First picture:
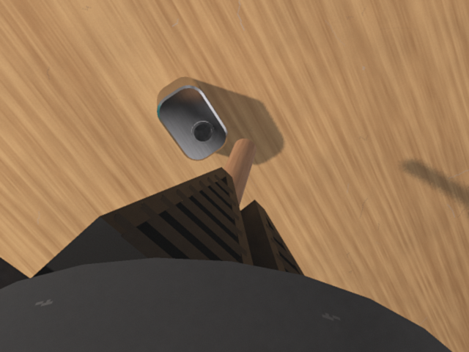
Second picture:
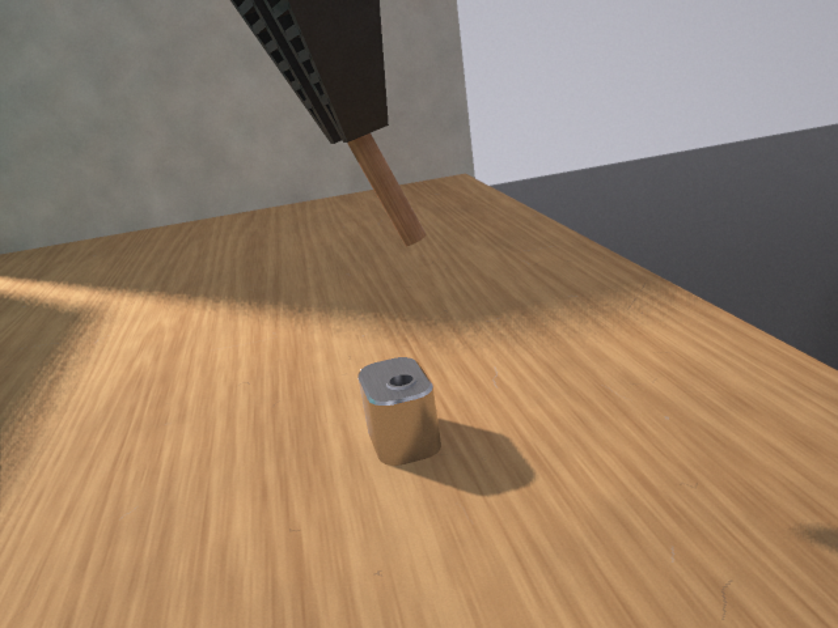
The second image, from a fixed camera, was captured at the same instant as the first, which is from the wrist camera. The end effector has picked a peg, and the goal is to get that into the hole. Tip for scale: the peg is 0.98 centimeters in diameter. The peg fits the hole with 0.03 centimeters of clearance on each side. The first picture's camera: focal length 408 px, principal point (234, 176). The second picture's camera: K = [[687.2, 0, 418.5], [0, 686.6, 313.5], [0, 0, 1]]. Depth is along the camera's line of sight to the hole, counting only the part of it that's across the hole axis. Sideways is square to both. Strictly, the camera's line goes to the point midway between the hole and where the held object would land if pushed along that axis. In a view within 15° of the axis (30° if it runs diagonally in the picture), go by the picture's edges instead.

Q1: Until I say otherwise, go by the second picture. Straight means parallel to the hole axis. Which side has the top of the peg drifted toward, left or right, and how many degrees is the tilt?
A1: Left, 21°

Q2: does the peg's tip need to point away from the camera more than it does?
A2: yes

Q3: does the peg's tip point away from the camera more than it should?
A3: no

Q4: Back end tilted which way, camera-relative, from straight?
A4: Away from the camera.

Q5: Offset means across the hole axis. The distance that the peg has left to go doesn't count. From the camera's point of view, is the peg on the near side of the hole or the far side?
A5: The far side.

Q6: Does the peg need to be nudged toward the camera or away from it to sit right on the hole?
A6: Toward it

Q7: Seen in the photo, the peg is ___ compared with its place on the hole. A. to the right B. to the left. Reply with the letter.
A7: A
